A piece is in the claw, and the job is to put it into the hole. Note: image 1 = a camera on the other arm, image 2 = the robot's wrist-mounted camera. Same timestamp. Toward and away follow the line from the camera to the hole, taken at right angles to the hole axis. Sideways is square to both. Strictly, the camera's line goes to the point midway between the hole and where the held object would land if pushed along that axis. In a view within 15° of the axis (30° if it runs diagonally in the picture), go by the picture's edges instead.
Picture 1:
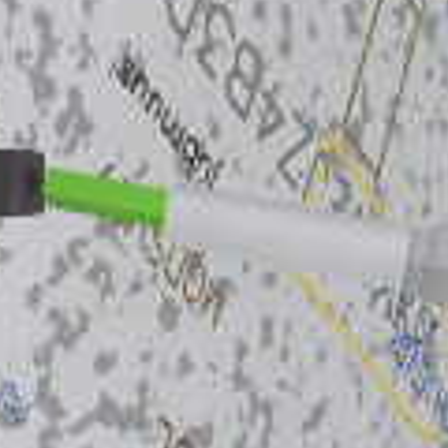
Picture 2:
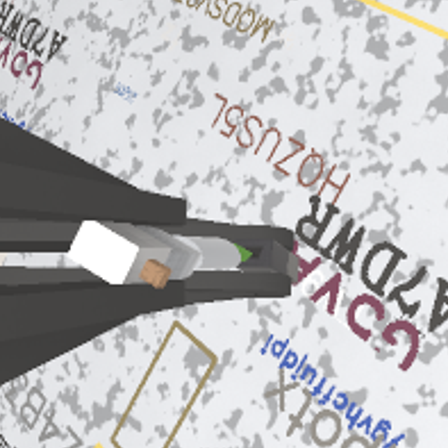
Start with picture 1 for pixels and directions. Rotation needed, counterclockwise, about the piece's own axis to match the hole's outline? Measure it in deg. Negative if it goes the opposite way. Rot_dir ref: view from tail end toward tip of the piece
28
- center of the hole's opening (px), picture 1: (32, 182)
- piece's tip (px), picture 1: (48, 189)
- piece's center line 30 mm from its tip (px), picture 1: (348, 247)
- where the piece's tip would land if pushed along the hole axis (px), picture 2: (245, 255)
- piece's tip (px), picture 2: (241, 253)
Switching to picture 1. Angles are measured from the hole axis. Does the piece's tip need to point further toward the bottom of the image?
Yes
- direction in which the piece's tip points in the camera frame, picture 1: [-0.93, -0.18, 0.33]
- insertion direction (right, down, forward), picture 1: [-0.93, 0.00, 0.36]
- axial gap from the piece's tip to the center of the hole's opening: 2.3 mm
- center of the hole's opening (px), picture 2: (252, 252)
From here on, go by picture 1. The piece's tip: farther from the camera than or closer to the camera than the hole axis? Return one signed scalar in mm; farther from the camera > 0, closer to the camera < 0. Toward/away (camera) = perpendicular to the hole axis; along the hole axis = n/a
-1.7
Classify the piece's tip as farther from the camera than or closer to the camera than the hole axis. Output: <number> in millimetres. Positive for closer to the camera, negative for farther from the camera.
1.7
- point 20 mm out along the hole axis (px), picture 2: (222, 234)
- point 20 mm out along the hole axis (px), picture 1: (228, 182)
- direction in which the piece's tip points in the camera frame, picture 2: [0.35, -0.03, 0.94]
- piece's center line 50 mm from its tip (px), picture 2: (151, 252)
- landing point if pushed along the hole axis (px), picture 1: (26, 189)
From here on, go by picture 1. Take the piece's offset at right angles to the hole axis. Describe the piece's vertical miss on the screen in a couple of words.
Too far down
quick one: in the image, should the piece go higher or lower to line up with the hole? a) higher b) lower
a
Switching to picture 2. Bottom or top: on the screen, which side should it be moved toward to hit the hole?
top
